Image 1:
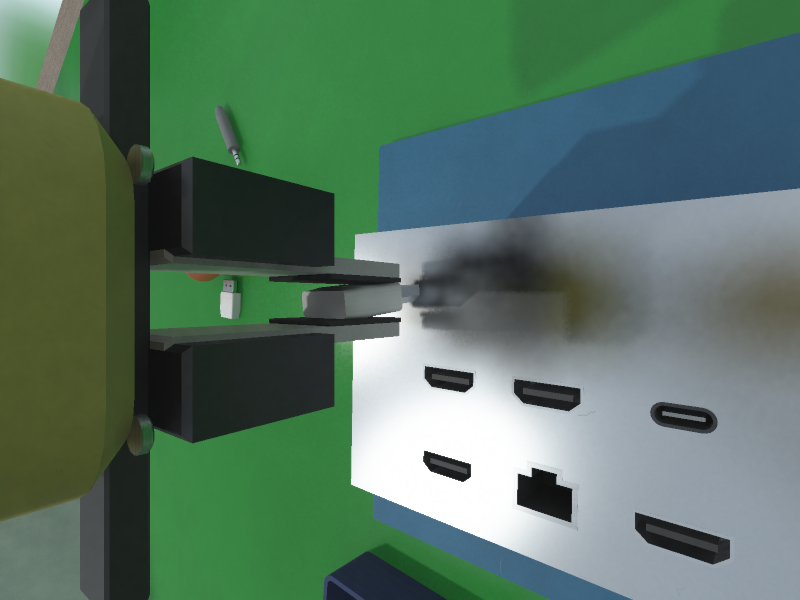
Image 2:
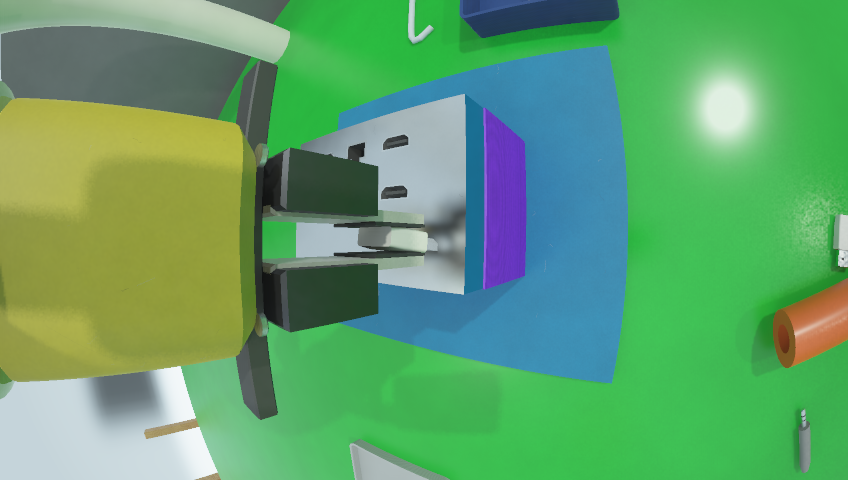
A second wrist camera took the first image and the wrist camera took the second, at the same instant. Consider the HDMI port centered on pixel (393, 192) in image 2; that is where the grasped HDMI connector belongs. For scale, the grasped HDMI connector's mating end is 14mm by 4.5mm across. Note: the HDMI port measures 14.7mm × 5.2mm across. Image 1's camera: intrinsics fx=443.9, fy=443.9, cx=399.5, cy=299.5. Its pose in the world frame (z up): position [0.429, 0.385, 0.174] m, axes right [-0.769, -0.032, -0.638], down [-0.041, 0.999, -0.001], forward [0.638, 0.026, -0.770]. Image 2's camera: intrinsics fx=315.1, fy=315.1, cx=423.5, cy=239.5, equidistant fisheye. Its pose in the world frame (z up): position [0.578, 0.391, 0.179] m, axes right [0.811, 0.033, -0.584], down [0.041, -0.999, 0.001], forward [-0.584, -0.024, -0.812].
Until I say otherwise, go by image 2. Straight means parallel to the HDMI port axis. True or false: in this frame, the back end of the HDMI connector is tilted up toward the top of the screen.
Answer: True
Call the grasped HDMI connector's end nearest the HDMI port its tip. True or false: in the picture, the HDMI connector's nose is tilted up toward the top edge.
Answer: False
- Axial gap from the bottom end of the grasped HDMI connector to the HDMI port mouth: 0.4 mm
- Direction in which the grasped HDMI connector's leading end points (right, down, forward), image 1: [0.64, -0.11, 0.76]
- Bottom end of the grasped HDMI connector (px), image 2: [422, 244]
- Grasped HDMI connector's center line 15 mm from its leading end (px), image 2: [398, 240]
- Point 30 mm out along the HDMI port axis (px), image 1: [365, 400]
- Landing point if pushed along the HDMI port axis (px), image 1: [400, 293]
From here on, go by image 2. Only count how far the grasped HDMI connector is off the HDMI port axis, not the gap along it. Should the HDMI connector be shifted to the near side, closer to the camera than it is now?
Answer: No
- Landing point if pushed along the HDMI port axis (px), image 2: [423, 244]
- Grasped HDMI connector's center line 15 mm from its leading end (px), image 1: [361, 299]
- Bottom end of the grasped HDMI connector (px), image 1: [399, 293]
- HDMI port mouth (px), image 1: [448, 379]
